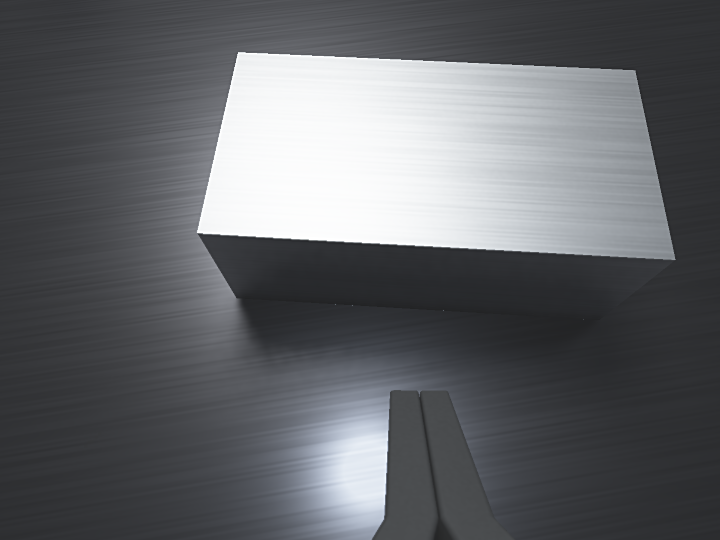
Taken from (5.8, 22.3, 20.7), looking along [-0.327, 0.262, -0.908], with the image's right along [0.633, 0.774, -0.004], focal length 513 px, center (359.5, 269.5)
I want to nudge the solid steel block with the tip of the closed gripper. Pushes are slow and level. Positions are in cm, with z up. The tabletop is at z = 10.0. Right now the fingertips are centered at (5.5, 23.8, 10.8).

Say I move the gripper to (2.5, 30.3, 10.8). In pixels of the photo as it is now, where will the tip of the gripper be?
(535, 154)

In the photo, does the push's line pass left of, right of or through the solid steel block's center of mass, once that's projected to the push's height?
Right of it

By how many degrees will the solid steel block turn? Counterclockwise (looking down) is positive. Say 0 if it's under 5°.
48

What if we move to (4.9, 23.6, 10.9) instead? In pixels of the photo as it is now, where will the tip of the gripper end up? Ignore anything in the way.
(387, 416)

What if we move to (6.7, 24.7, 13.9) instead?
(557, 439)
